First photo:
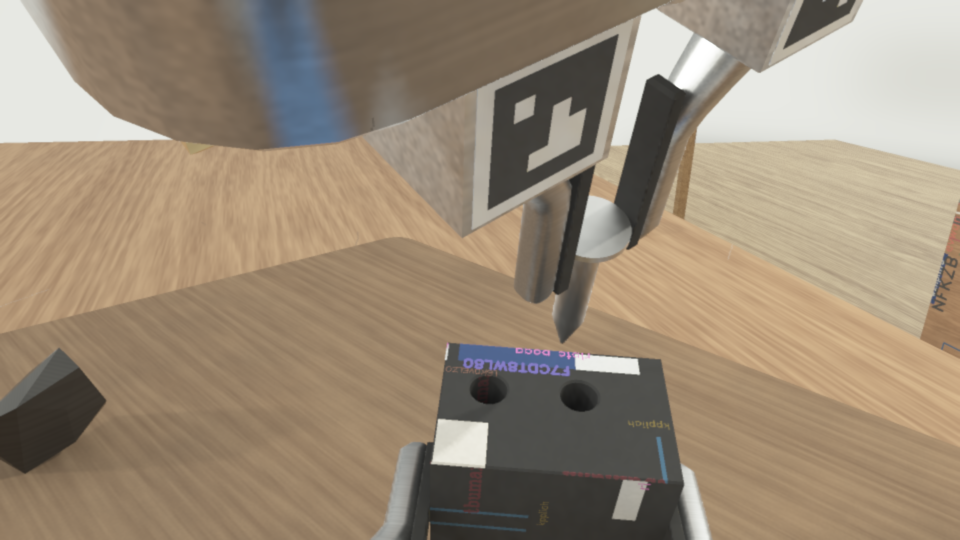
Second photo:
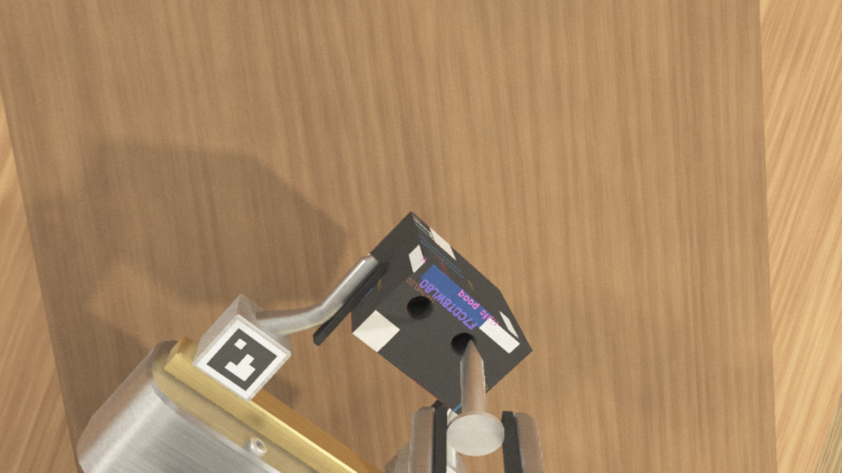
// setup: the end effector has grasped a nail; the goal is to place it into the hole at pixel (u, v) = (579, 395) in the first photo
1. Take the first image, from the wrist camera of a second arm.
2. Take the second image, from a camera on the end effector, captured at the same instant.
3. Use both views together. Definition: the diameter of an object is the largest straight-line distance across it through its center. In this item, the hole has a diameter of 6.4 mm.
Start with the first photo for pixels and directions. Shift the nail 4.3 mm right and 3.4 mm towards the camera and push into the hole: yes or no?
No. Tilt the nail's back end 2.4° left and 12.4° away from the camera, pivoting on its tip. Then make that move, and push it straight in.
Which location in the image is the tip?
(562, 341)
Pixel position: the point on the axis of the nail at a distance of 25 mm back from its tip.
(585, 242)
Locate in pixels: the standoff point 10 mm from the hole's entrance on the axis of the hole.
(587, 353)
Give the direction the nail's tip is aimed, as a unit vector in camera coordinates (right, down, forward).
[-0.04, 0.62, 0.78]
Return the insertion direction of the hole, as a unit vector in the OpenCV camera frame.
[-0.04, 0.78, 0.63]
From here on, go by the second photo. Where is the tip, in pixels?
(470, 341)
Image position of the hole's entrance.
(463, 344)
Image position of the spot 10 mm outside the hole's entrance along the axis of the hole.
(470, 366)
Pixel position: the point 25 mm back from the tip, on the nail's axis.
(474, 422)
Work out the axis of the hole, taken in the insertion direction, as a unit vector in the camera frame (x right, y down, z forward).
[-0.11, -0.34, 0.93]
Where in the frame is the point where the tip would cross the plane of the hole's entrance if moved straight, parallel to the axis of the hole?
(464, 324)
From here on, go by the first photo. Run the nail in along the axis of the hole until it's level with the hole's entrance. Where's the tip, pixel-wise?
(556, 375)
